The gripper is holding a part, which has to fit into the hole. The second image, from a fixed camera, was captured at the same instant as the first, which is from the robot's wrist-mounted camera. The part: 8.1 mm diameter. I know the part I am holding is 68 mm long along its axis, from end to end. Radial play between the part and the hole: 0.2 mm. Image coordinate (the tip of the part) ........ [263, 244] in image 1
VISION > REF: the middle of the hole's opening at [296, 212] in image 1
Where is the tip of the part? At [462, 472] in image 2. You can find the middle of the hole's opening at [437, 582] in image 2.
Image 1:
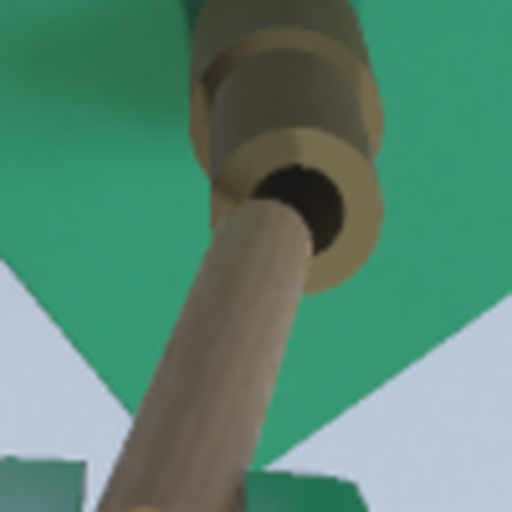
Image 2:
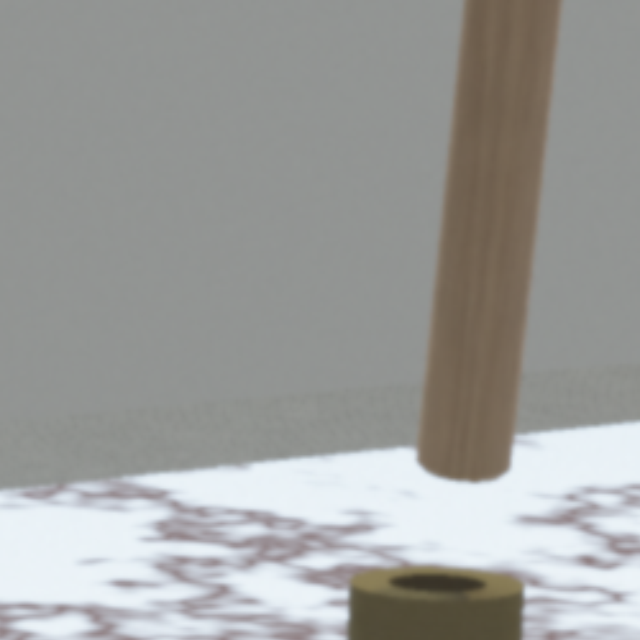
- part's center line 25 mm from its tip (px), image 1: [228, 340]
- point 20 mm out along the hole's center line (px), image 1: [304, 284]
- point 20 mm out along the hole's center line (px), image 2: [447, 350]
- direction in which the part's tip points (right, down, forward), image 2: [-0.12, 0.98, 0.17]
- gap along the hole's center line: 10 mm
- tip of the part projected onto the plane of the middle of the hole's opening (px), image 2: [457, 589]
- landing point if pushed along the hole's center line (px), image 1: [260, 210]

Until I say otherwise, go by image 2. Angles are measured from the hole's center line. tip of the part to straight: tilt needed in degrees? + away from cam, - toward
-6°

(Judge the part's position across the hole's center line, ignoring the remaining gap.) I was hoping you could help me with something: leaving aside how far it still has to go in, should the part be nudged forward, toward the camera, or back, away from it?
back

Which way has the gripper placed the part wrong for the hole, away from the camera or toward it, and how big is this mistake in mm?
Toward the camera, 3 mm.

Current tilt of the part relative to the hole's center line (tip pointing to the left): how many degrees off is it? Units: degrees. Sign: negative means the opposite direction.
3

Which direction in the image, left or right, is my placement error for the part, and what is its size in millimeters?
Right, 2 mm
